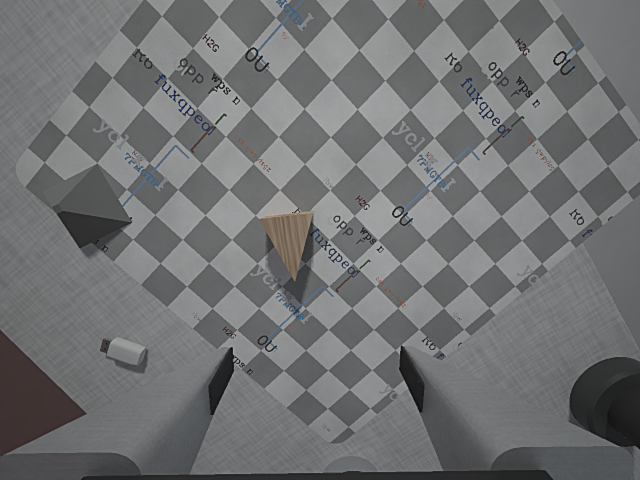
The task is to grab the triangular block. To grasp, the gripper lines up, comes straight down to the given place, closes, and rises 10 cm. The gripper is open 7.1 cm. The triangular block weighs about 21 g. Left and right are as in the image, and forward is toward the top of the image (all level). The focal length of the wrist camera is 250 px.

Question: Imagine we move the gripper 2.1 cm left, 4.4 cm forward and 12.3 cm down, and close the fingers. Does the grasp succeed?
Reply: Yes

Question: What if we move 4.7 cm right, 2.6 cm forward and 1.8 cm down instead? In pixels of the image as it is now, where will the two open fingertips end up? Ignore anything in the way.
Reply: (339, 284) and (486, 284)

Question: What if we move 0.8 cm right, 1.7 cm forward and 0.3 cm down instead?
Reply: (252, 317) and (418, 316)
